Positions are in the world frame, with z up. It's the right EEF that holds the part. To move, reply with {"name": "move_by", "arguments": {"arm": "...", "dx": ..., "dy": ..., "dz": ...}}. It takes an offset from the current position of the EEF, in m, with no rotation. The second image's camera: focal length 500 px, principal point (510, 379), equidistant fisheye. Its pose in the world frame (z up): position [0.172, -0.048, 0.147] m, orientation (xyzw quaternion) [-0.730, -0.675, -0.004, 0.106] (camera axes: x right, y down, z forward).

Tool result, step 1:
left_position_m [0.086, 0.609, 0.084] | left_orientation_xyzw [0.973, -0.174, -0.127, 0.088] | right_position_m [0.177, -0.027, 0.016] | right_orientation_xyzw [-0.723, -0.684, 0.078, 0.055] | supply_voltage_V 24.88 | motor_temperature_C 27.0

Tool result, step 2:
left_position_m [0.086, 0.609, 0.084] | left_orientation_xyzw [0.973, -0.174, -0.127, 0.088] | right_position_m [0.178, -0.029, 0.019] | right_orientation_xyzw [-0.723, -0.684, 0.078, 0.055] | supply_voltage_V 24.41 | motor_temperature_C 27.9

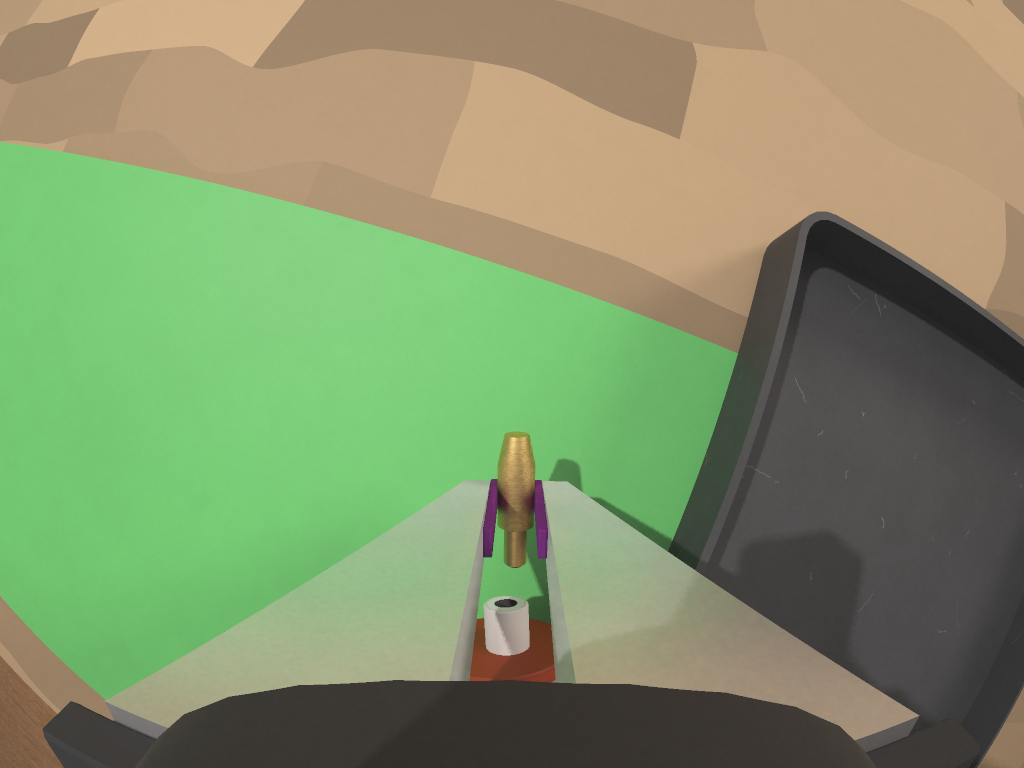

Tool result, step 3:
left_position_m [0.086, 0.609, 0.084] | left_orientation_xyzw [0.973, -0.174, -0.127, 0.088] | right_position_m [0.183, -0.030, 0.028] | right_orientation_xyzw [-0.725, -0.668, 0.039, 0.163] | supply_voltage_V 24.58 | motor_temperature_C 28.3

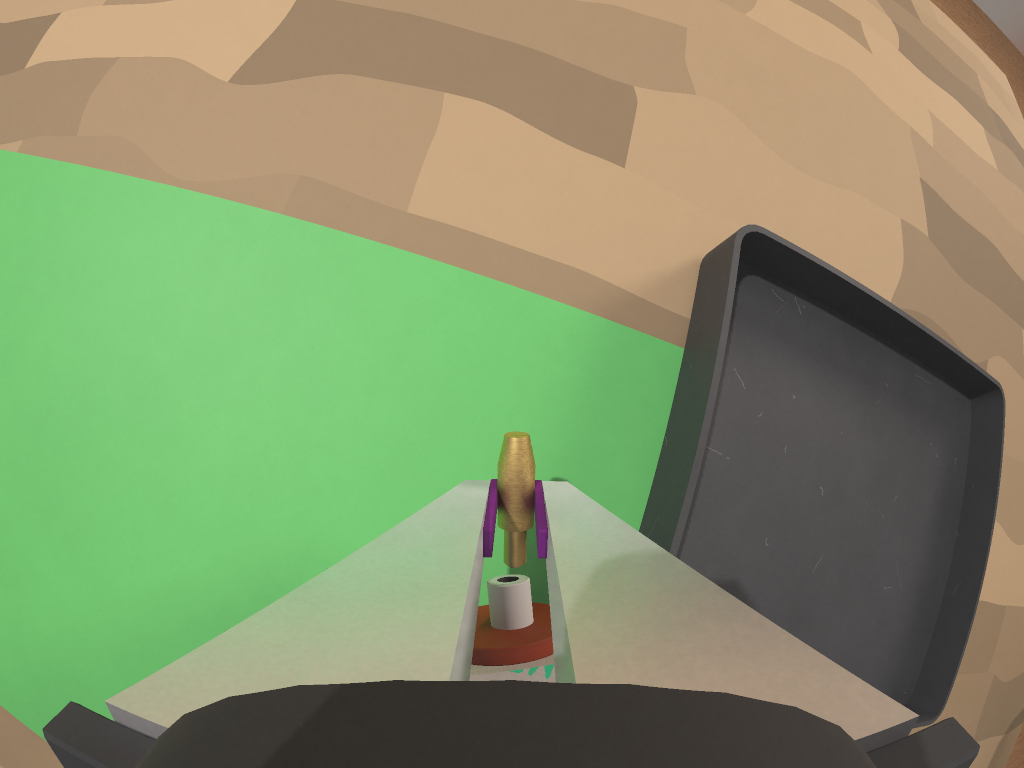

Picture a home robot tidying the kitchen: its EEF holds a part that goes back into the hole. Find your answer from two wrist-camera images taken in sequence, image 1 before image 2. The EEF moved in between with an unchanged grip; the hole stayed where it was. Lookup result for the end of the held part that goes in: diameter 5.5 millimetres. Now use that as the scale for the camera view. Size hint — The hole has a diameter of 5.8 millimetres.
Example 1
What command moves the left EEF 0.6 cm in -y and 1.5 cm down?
{"name": "move_by", "arguments": {"arm": "left", "dx": 0.000, "dy": -0.006, "dz": -0.015}}
